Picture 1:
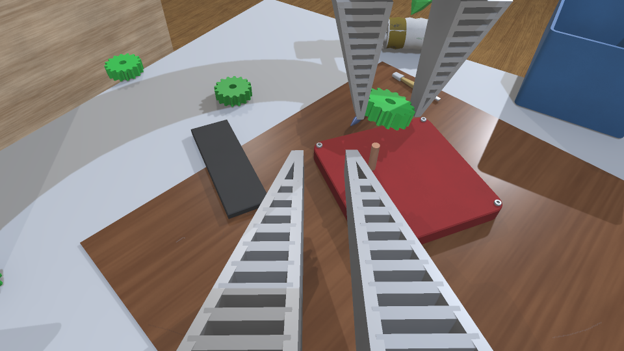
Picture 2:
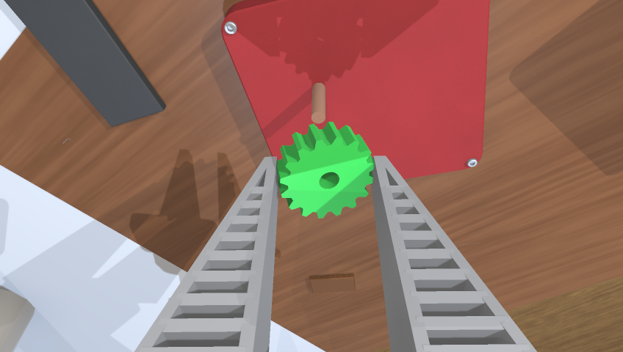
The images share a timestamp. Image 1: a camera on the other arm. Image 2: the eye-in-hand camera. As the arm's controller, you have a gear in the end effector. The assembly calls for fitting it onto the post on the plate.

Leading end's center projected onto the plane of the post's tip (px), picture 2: [322, 119]
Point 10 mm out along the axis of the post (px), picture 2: [318, 132]
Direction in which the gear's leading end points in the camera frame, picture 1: [-0.25, 0.76, 0.60]
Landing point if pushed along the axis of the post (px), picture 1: [378, 146]
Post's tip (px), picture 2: [318, 117]
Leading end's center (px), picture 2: [321, 163]
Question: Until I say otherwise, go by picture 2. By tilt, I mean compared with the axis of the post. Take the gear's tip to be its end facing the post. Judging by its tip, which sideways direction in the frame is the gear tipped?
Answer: Left
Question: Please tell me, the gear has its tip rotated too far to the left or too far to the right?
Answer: Too far to the left.
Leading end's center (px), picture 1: [384, 115]
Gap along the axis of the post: 28 mm
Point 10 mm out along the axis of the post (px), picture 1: [377, 134]
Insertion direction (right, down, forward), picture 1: [-0.03, 0.68, 0.73]
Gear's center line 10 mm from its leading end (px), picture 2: [328, 179]
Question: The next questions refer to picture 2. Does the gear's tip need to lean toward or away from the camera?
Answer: It needs to lean toward the camera.
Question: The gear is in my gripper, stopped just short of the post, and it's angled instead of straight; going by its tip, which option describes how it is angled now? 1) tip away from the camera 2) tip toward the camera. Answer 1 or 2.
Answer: 1
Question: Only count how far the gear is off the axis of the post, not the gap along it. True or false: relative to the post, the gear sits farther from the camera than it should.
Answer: True
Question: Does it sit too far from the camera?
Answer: Yes.
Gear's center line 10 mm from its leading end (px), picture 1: [390, 102]
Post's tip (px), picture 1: [375, 145]
